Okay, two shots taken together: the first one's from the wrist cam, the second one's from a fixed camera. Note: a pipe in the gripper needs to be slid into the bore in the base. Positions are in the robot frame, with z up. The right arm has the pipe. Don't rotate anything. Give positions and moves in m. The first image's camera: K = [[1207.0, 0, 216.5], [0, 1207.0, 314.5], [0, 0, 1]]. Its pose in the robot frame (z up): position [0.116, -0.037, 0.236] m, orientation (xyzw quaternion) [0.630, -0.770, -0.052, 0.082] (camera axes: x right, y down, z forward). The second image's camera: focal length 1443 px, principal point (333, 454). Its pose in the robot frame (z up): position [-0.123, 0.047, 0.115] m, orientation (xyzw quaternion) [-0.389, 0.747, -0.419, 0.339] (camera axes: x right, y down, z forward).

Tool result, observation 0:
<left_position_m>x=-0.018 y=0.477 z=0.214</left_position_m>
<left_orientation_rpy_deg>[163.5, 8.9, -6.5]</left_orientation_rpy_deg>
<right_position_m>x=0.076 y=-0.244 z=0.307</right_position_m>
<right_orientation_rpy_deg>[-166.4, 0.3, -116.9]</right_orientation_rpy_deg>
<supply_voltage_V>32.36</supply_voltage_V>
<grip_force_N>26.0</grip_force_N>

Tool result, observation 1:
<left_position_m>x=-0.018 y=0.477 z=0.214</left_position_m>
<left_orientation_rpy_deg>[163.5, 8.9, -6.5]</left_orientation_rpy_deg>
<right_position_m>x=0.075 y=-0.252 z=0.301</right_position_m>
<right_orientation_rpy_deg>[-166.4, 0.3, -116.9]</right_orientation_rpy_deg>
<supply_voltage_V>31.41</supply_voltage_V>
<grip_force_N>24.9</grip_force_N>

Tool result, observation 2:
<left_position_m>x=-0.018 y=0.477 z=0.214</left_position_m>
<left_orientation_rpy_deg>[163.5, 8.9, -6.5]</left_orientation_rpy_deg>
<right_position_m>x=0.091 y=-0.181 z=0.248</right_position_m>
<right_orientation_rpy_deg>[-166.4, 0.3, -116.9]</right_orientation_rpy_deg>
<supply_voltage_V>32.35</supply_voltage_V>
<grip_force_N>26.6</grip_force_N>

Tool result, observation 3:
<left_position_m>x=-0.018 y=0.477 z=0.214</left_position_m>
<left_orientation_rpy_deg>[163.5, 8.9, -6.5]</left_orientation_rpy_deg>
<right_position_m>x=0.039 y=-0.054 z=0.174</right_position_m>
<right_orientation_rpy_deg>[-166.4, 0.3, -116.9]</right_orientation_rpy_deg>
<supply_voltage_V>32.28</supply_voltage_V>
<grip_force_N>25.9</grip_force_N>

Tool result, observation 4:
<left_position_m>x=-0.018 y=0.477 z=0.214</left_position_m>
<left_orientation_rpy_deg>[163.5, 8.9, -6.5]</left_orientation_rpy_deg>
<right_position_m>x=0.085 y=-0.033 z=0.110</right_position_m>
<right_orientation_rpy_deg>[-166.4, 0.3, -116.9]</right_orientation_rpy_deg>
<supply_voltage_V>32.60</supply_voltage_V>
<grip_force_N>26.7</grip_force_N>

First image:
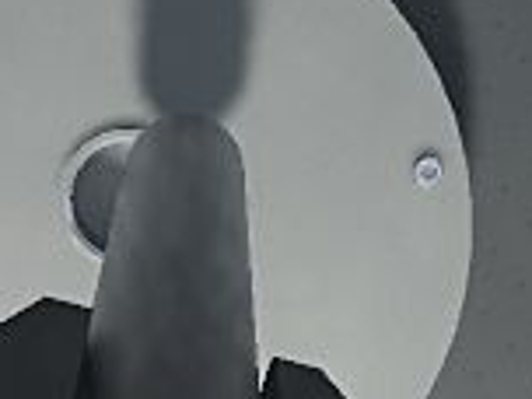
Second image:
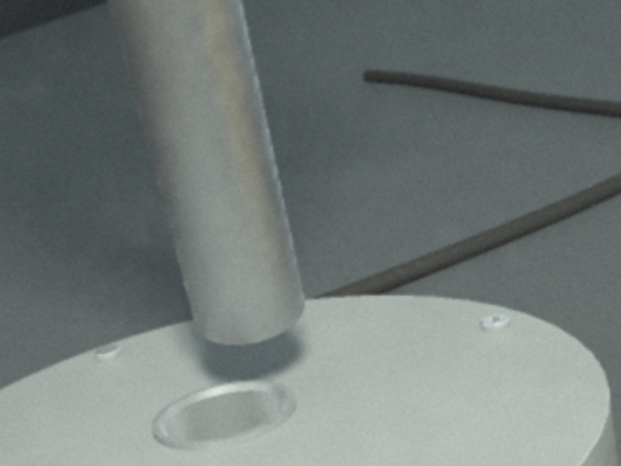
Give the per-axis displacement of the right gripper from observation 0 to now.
x=0.009 y=0.211 z=-0.197
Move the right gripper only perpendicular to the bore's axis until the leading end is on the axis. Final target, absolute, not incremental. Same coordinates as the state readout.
x=0.081 y=-0.022 z=0.110
